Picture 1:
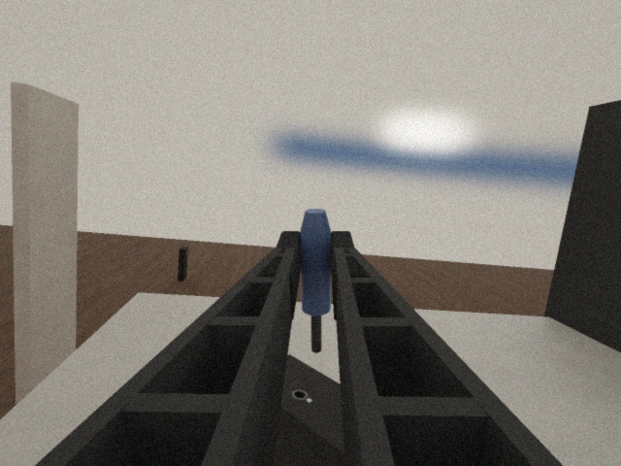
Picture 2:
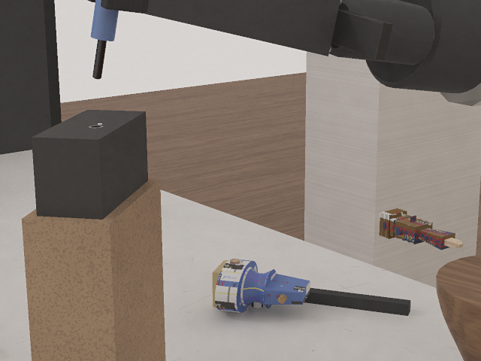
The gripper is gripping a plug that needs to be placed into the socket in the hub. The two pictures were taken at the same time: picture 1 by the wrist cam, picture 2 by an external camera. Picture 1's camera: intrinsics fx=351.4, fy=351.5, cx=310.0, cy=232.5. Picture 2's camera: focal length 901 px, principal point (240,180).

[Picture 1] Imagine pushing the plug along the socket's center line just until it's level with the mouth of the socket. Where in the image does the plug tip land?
(310,400)
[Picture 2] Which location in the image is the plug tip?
(96,78)
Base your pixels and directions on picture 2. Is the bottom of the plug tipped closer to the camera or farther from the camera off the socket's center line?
Farther
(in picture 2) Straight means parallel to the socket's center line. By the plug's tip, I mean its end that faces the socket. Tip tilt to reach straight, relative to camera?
3° toward the camera.
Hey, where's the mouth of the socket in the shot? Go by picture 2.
(96,126)
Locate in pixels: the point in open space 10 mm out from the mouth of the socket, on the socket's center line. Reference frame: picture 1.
(302,371)
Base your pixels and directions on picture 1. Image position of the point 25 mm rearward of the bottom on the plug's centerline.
(316,291)
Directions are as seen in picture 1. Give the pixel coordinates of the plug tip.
(316,350)
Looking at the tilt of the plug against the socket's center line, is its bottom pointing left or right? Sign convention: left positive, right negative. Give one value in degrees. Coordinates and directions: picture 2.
11
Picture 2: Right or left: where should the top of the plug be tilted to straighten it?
left
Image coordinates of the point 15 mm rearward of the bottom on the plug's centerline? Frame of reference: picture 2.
(101,45)
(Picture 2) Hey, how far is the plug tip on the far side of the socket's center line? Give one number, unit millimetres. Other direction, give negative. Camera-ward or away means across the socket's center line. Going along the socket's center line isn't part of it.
5.2
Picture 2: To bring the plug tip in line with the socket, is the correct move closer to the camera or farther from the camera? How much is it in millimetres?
5.2 mm closer
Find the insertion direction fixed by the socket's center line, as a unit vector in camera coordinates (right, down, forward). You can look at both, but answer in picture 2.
[0.01, 0.97, 0.25]
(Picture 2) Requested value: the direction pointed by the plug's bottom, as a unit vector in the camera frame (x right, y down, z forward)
[-0.18, 0.95, 0.27]
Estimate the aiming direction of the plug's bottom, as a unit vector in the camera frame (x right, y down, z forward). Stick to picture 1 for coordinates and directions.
[0.01, 0.96, 0.29]
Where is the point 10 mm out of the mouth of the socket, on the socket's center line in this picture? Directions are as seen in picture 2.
(94,104)
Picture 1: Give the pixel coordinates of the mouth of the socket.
(299,394)
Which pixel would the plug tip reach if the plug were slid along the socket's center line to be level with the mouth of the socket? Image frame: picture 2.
(98,124)
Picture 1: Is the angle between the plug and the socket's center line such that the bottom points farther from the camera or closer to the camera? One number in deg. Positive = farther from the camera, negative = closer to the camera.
9
